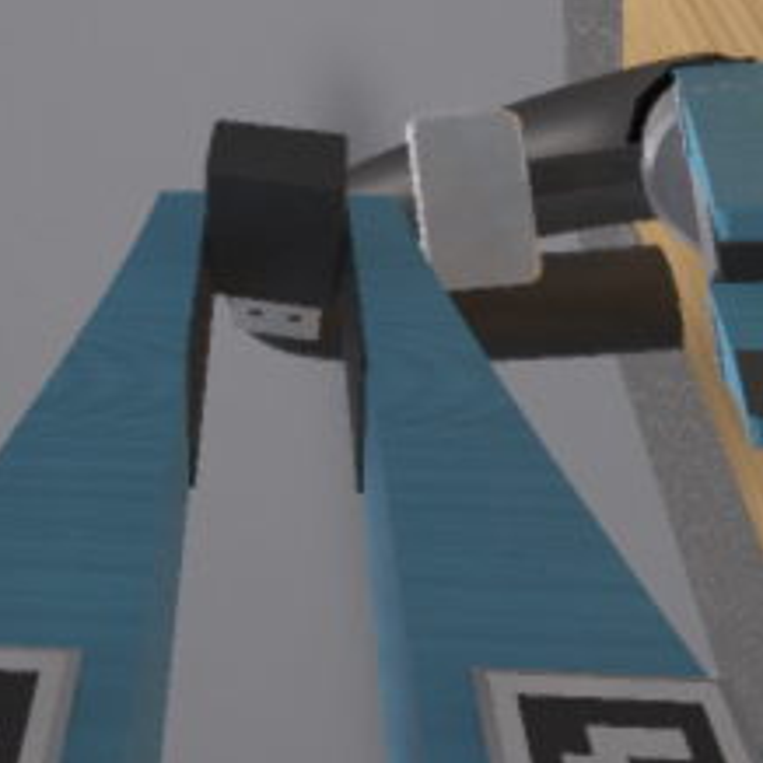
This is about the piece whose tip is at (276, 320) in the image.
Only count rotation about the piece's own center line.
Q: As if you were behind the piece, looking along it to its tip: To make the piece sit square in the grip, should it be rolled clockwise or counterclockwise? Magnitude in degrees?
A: Counterclockwise, 7°
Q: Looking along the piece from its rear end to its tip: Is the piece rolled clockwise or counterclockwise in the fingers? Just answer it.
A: Clockwise
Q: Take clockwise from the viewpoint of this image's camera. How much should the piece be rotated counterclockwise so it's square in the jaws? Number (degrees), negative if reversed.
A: 7
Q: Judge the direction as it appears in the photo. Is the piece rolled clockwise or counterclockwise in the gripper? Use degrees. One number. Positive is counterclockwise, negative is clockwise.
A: -7
